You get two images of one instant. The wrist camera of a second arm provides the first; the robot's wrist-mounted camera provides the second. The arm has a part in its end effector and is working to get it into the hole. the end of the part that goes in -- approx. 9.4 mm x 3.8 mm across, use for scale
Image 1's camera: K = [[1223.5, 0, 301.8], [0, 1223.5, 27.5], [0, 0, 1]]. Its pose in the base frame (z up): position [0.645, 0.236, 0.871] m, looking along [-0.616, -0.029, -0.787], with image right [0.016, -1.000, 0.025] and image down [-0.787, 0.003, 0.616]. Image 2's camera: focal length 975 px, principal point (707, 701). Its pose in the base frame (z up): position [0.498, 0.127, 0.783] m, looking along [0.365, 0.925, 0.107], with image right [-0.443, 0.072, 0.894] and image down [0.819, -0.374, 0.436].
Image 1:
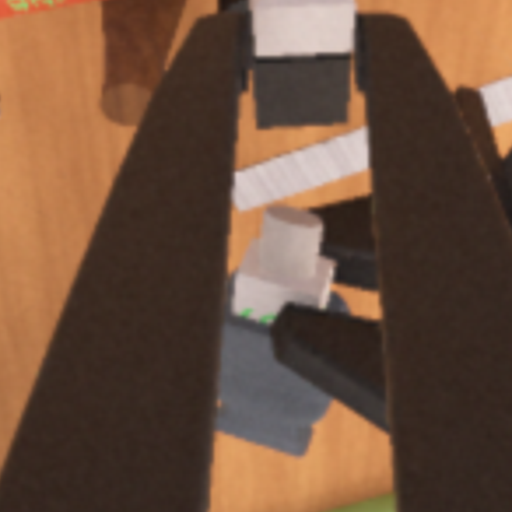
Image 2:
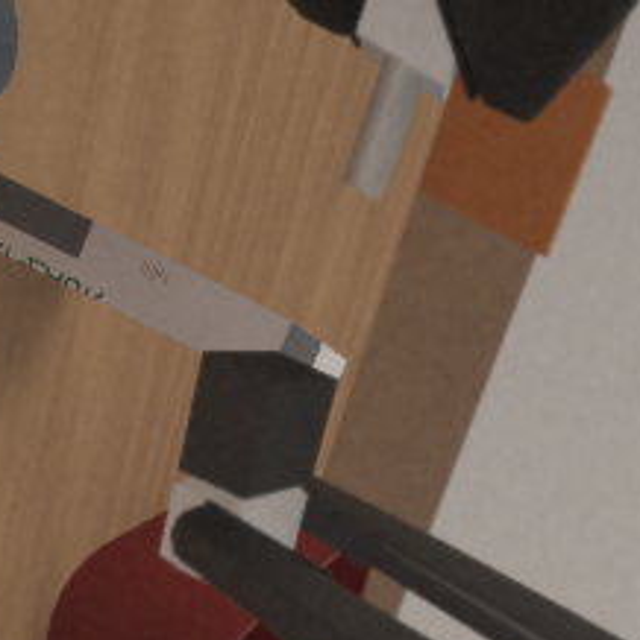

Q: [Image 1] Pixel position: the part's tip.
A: (293, 215)
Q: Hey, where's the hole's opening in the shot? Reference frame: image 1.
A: (299, 108)
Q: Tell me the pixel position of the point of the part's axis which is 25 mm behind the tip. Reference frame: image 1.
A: (278, 320)
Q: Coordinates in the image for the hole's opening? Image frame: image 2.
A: (275, 365)
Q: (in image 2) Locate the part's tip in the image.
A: (360, 192)
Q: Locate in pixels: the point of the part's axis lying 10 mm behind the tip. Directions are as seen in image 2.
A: (397, 89)
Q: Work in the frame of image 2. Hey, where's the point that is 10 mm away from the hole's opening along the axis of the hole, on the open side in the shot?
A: (298, 270)
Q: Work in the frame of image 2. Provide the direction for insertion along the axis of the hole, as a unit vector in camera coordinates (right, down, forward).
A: [-0.40, 0.84, 0.37]
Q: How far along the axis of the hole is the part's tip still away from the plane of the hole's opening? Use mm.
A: 19 mm
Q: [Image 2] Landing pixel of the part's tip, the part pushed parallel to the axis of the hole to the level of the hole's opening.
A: (311, 380)
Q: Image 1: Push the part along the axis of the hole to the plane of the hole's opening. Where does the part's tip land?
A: (295, 126)
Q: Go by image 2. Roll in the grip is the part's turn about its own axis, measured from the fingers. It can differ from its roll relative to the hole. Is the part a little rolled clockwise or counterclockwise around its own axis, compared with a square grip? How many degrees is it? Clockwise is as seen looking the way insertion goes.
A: 22 deg counterclockwise
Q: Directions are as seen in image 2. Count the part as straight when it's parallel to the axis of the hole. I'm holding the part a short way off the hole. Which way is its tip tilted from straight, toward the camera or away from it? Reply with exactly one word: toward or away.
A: toward
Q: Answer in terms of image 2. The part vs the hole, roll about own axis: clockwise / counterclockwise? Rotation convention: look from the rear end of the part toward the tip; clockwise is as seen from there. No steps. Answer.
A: Counterclockwise
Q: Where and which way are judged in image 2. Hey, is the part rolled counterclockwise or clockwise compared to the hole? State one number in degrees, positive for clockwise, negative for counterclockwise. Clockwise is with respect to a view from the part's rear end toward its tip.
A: -22
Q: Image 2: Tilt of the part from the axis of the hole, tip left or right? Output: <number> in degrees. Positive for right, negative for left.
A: -5
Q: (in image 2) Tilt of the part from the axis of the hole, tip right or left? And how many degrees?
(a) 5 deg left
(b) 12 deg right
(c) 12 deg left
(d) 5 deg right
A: a
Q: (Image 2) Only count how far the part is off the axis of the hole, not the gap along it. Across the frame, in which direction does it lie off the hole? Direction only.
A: right
